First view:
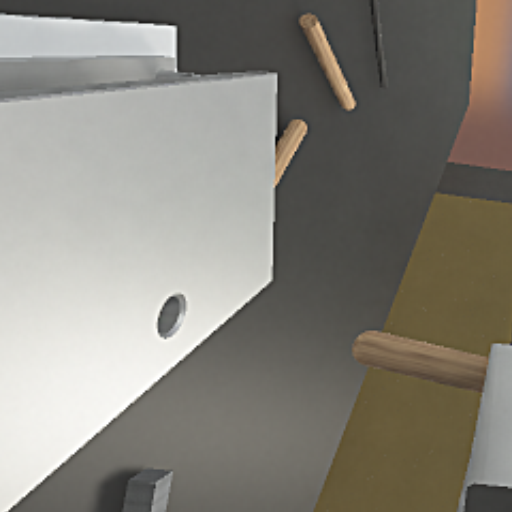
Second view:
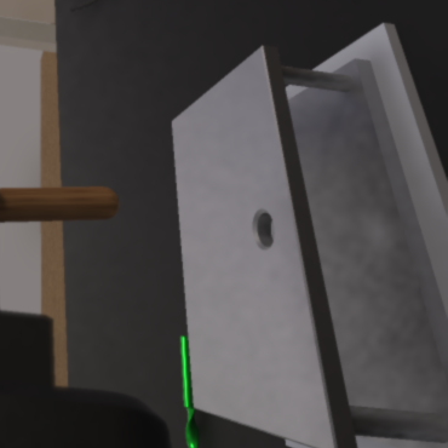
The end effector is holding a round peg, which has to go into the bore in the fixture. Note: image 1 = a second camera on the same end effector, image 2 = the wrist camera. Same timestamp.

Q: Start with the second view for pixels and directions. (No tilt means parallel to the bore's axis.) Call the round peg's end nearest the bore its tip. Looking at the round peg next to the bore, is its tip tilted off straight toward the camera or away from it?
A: Its tip is tilted off away from the camera.

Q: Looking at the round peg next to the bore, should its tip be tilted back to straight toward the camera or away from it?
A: Its tip should be tilted back toward the camera.

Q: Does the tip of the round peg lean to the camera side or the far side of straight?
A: It leans to the far side, by 3.9°.

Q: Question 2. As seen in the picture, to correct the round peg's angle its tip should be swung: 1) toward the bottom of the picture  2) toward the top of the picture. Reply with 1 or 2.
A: 1

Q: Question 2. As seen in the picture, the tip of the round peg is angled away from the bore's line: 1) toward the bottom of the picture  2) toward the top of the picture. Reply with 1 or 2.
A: 2

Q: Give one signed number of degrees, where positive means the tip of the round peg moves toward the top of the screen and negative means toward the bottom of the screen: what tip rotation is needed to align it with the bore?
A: -7.1

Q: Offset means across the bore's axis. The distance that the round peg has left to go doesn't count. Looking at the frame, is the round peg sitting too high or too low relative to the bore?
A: Too high

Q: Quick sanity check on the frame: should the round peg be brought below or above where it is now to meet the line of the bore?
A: Below

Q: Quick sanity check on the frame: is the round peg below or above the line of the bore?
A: Above

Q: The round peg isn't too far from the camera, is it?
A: No, it isn't.
